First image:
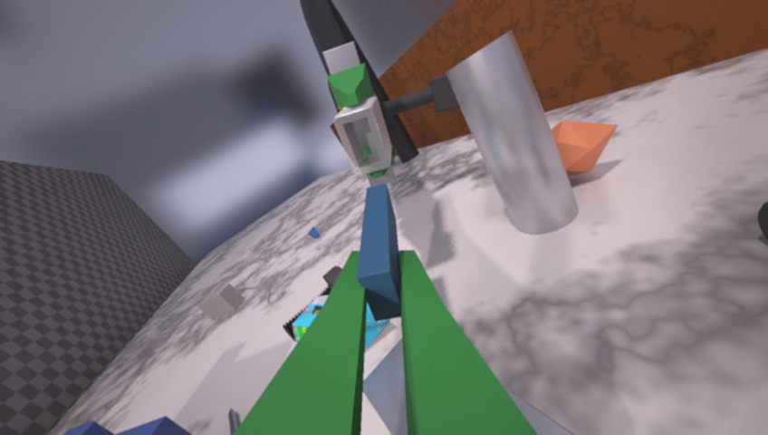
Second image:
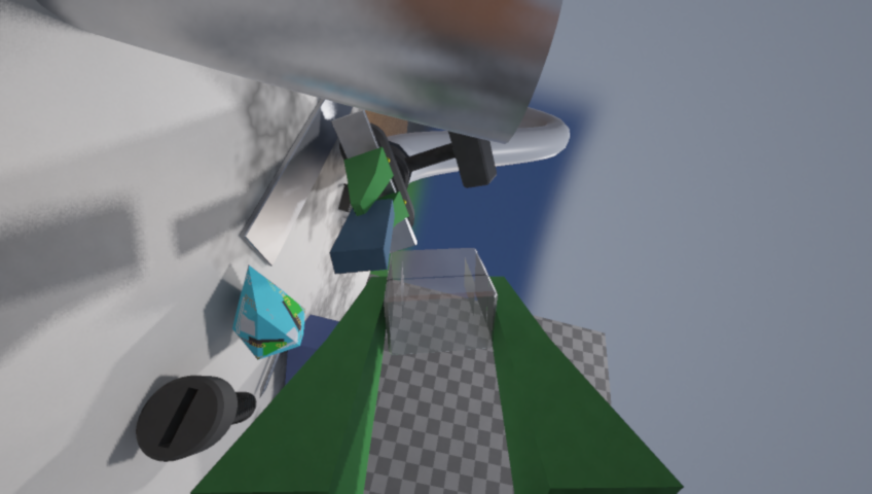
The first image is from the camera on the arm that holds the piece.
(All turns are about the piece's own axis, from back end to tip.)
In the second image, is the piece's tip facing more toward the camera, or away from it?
Toward

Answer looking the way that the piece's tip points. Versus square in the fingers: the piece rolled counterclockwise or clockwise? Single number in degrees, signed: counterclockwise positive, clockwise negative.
14

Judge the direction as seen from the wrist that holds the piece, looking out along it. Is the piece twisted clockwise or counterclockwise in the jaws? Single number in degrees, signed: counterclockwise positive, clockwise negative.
14

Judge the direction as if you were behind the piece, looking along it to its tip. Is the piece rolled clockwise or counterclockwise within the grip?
Counterclockwise

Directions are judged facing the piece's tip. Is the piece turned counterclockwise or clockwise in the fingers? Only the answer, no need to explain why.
Clockwise
